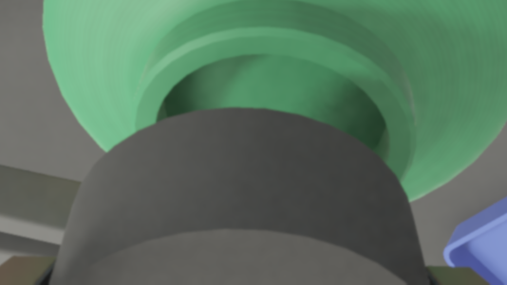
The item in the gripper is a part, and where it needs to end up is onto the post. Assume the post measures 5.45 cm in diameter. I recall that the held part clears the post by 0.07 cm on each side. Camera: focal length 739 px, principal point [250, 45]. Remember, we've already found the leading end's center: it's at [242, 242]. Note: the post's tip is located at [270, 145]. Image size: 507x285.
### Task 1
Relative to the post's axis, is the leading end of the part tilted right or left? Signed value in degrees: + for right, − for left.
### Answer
-5
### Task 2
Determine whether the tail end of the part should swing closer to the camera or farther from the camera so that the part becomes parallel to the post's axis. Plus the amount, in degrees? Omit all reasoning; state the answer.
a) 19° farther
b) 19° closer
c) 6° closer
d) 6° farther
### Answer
d
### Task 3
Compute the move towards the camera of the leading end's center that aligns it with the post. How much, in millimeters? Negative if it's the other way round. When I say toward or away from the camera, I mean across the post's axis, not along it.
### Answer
7.0
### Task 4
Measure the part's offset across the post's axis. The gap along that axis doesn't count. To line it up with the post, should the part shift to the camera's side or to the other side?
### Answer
the camera's side
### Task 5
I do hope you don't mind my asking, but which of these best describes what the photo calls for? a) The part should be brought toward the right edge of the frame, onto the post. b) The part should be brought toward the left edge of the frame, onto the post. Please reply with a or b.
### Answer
a
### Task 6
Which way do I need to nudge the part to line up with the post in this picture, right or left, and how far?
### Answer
Right, 3.0 mm
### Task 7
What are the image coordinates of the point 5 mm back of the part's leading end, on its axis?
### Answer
[241, 264]
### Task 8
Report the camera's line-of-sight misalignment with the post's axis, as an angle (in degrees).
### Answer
46°
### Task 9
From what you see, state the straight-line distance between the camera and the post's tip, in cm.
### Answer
14.2 cm
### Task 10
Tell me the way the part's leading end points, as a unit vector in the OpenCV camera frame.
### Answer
[0.01, -0.54, 0.84]
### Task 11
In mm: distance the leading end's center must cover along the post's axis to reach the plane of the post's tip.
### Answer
17.5 mm
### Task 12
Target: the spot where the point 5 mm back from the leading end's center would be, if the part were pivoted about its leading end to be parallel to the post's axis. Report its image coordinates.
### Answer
[238, 266]
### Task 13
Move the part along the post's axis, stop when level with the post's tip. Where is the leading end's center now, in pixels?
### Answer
[252, 168]
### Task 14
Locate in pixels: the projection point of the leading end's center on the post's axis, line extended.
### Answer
[262, 219]
